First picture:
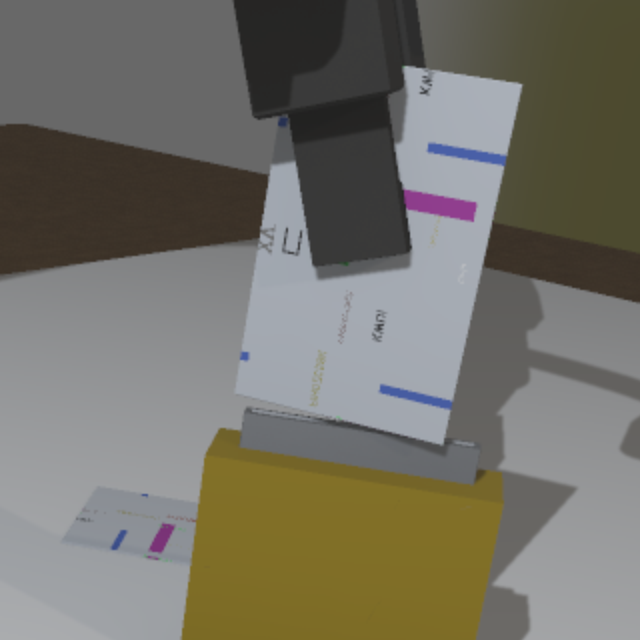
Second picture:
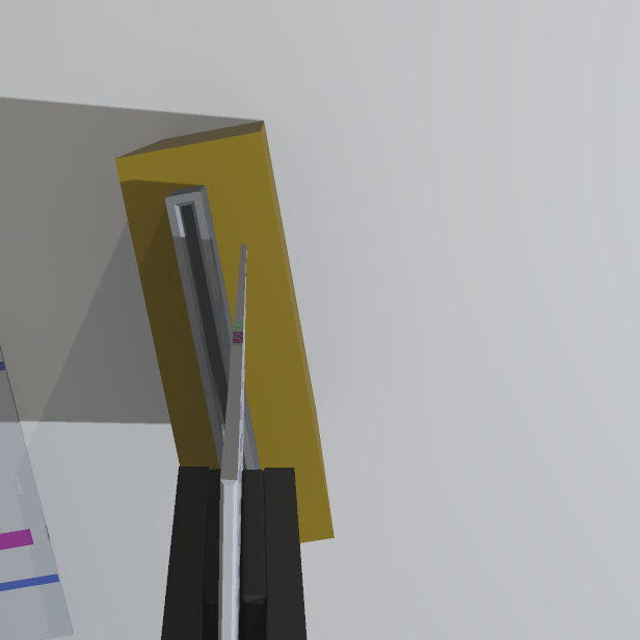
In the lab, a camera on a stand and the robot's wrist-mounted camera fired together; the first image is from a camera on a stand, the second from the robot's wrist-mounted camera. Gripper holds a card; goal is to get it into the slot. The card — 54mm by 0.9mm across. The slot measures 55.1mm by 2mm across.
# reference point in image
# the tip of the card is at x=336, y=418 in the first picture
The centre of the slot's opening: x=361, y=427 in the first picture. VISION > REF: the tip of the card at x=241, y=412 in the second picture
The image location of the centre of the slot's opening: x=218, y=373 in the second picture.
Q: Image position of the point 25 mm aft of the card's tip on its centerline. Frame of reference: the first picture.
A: x=354, y=322
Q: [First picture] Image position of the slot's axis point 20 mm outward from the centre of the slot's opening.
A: x=373, y=350
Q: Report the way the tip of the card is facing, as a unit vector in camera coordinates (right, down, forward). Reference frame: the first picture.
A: [-0.10, 0.92, 0.39]
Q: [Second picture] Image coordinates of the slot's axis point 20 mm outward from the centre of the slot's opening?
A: x=209, y=421
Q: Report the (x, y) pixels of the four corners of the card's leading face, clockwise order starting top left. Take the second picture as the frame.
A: x=240, y=253, x=246, y=253, x=241, y=563, x=235, y=563
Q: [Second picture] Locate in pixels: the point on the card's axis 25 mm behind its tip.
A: x=238, y=479
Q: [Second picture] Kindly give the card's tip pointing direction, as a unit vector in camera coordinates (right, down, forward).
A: [0.01, -0.14, 0.99]
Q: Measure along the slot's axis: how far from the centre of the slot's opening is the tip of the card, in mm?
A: 2.1 mm
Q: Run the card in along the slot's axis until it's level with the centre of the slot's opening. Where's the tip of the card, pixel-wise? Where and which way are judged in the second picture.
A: x=241, y=407
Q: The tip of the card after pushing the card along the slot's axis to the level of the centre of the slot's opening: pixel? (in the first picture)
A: x=335, y=426
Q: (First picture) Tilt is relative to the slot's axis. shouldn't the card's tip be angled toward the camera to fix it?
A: yes
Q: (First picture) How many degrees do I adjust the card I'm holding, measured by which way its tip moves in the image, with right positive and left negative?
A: 2°
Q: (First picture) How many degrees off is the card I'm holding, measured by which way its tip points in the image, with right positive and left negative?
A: -2°
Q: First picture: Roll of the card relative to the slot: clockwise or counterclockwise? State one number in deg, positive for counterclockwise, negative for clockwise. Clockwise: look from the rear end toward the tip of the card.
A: -11
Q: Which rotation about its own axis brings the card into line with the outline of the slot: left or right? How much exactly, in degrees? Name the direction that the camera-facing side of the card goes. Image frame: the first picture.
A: 11° right
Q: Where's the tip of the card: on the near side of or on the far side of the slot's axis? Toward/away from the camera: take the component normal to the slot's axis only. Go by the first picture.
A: Near side
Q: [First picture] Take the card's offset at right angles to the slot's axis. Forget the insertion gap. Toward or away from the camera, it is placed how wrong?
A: Too much toward the camera
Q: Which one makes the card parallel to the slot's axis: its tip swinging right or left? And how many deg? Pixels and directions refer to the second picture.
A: 1° right
